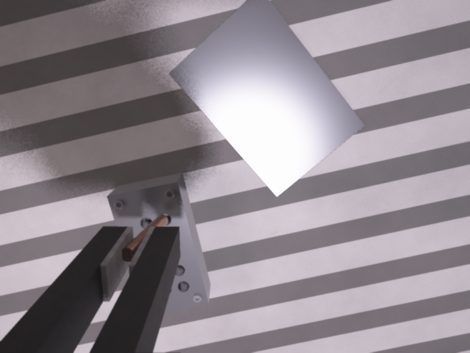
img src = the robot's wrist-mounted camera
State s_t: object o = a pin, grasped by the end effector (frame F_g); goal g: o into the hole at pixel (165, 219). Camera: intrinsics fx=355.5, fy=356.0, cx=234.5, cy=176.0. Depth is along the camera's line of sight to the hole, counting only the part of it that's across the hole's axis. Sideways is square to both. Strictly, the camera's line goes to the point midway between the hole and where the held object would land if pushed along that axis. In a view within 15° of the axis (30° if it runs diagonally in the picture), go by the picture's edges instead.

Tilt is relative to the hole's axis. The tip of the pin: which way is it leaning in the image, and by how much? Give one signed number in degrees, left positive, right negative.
-9°
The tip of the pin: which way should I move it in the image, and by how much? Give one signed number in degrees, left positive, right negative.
9°
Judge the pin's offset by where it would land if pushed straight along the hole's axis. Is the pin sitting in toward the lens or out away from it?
in
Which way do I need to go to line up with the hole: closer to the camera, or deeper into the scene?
Deeper into the scene.
